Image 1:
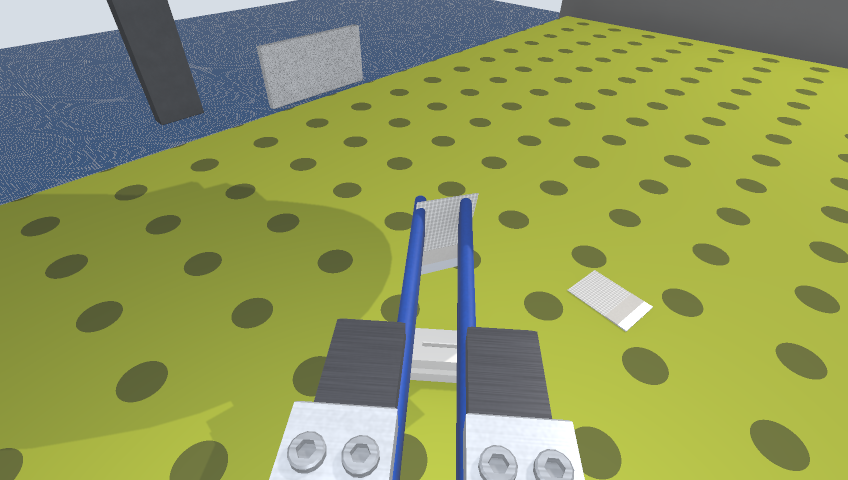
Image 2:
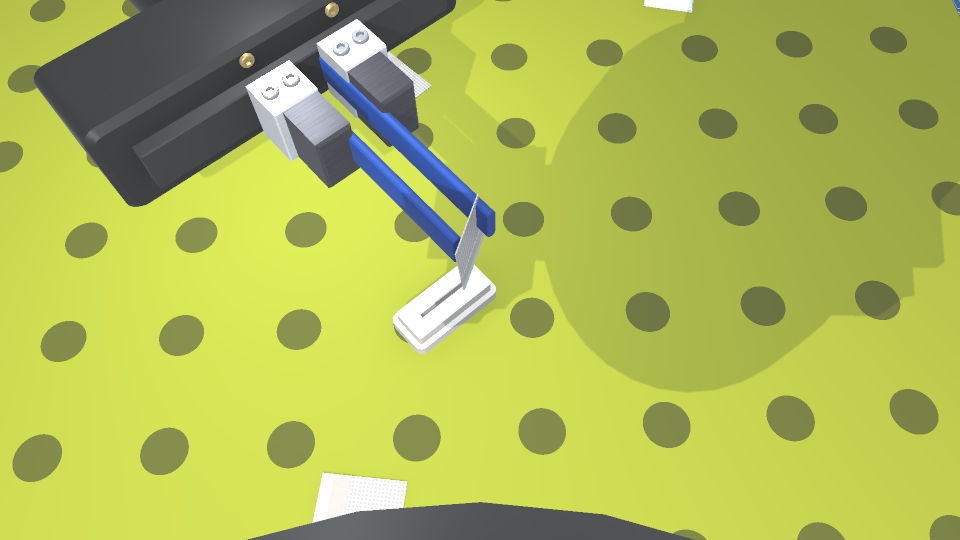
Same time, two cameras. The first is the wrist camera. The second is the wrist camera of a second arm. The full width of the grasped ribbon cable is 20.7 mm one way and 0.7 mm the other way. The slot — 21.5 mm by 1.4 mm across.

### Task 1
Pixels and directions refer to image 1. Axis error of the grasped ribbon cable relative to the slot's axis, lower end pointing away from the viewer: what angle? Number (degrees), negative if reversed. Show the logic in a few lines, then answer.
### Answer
Lower end at (434, 270)
20 mm back along its center line: (444, 222)
If it were straight, that would be at (436, 223)
The difference has a component of 1.9 px away from the viewer
At about 1.99 px/mm, that's 1.9 / 1.99 = 1.0 mm
Its top leans asin(1.0 / 20) = 3° that way, so its lower end points toward the viewer
=> -3
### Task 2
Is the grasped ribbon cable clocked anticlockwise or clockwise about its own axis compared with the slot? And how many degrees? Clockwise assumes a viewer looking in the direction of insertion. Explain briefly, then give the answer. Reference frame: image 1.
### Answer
Across its lower end, its midline runs from (407, 277) to (460, 264)
Matched to the slot, that would run from (404, 266) to (464, 275)
So it's rolled about 30° anticlockwise
=> 30 degrees anticlockwise
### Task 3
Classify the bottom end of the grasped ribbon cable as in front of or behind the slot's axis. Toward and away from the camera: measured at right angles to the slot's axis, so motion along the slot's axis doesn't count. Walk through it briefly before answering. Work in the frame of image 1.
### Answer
Image 1: lower end at (434, 270), slot at (452, 345)
Image 2: lower end at (474, 261), slot at (444, 297)
Let g be the gap along the axis, d the offset away from image 1's camera, and s the offset to the right in image 1
s ≈ -8.1 mm
In image 1 it looks 23.5 mm out along the axis: 0.6 g + 0.8 d + 0.03 s = 23.5
In image 2 it looks 10.6 mm out along the axis: 0.45 g - 0.76 d - 0.48 s = 10.6
Solving: g = 28.7 mm, d = 8.2 mm
=> Behind
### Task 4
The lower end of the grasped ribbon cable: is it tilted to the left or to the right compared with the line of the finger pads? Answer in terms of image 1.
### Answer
Left
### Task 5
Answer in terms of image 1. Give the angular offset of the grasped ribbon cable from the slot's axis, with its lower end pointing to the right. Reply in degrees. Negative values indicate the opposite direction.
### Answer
-6
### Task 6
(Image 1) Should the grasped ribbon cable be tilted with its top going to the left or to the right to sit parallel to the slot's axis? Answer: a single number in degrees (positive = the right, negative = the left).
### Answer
-6
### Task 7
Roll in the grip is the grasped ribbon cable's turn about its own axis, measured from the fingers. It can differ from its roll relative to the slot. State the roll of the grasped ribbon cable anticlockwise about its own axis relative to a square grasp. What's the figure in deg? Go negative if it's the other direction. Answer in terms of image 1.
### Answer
30
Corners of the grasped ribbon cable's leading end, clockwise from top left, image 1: (406, 276), (459, 264), (460, 265), (407, 277)
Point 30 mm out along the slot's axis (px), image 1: (458, 288)
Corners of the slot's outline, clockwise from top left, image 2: (420, 314), (465, 279), (467, 281), (422, 317)
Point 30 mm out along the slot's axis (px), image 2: (439, 257)
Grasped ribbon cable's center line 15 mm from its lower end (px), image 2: (470, 243)
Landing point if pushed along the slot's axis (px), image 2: (475, 300)
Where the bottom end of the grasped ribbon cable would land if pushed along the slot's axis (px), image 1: (432, 325)
